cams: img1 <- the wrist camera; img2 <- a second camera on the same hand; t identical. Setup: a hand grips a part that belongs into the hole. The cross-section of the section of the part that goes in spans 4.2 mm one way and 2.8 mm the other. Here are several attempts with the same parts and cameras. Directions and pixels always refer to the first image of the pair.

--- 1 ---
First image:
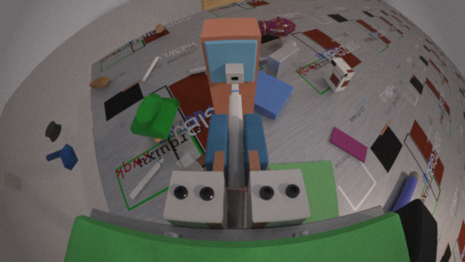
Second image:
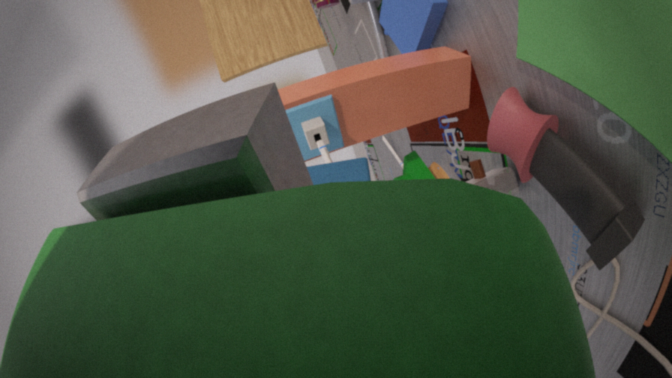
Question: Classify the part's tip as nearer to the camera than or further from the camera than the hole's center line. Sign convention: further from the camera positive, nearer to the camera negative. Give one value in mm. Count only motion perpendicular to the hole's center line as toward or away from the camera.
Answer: 0
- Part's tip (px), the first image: (234, 85)

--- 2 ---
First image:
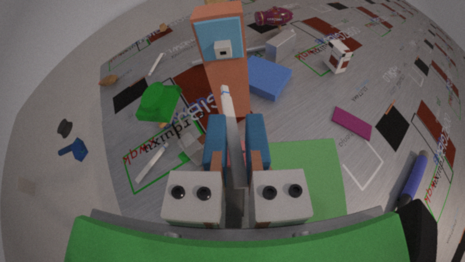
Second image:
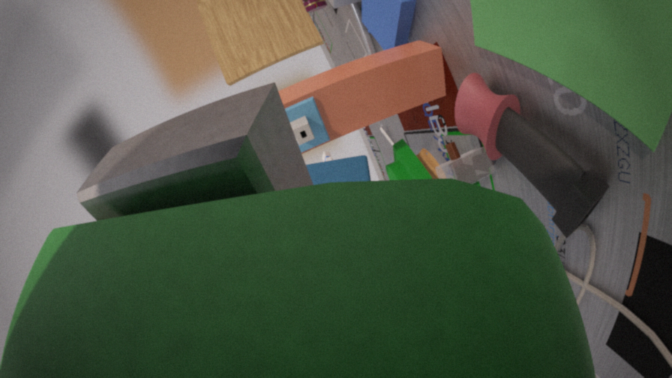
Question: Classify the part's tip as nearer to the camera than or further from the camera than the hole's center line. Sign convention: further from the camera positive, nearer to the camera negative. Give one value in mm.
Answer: 6
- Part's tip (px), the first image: (224, 86)

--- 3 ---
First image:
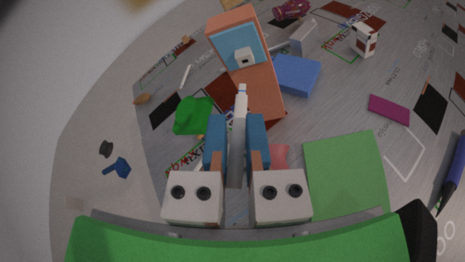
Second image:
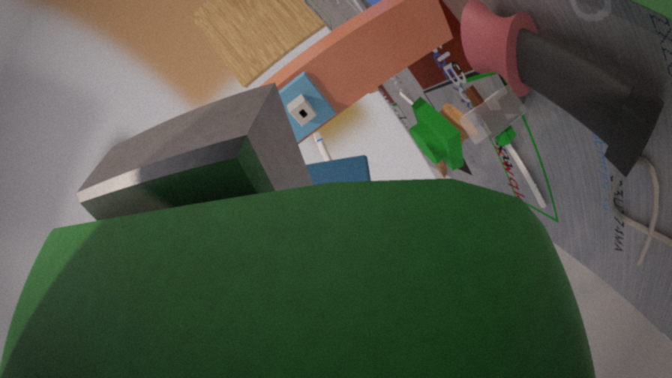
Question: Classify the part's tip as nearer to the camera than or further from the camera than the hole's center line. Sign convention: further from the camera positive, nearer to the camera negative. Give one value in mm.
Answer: 1
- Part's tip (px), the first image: (242, 84)

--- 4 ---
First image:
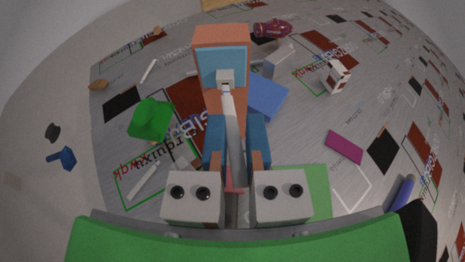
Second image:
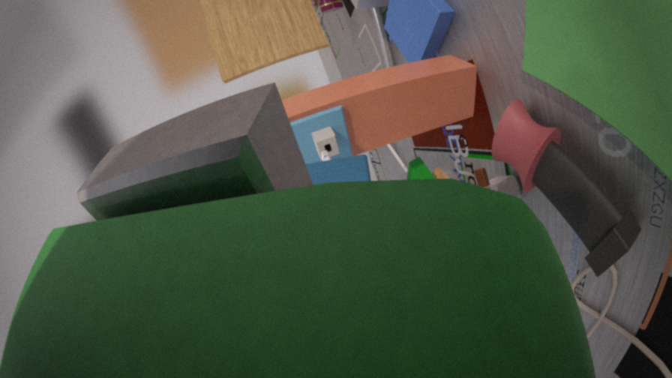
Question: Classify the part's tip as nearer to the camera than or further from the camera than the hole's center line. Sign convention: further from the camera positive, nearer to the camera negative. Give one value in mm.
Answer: -3
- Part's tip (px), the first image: (225, 86)
